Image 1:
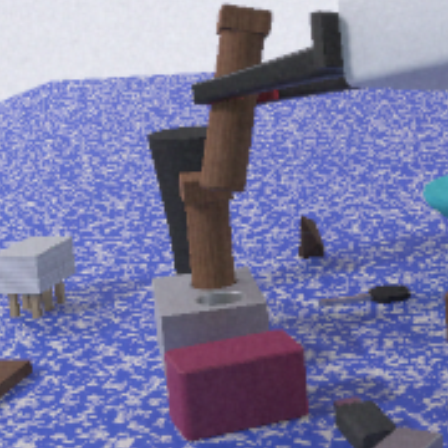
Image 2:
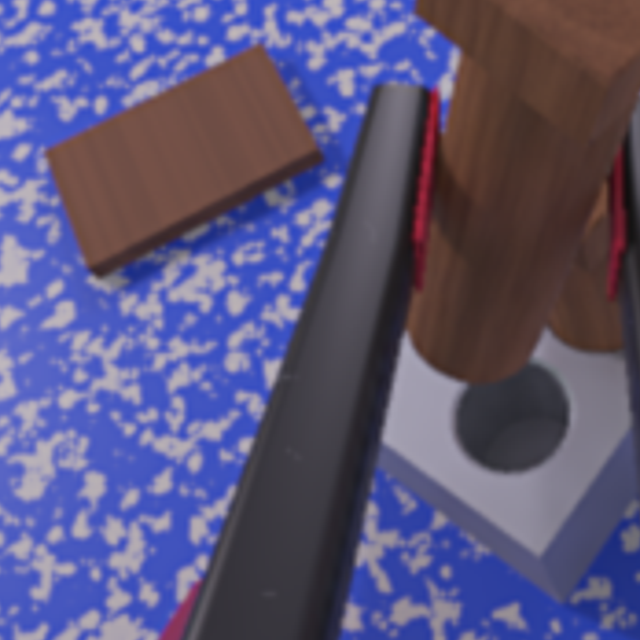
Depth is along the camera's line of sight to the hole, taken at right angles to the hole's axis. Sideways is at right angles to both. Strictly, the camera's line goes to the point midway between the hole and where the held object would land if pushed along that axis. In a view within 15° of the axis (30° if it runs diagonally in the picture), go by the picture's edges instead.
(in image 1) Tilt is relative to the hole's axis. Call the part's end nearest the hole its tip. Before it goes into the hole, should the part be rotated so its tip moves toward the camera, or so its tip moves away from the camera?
It should be rotated so its tip moves away from the camera.

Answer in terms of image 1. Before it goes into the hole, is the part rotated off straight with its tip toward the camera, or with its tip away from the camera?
It's rotated with its tip toward the camera.

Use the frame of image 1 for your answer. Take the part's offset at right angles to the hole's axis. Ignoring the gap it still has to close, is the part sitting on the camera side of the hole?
Yes

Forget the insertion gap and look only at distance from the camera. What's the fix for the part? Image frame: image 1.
Move it away from the camera.

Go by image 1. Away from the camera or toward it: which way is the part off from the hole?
toward

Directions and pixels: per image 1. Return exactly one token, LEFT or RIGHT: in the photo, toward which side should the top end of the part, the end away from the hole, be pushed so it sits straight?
LEFT

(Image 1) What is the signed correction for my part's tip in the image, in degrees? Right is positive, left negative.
12°

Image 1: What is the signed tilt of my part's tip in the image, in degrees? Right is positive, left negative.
-12°

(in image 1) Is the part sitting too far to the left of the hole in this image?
No

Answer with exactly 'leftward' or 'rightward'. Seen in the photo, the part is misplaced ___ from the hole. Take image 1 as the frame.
rightward
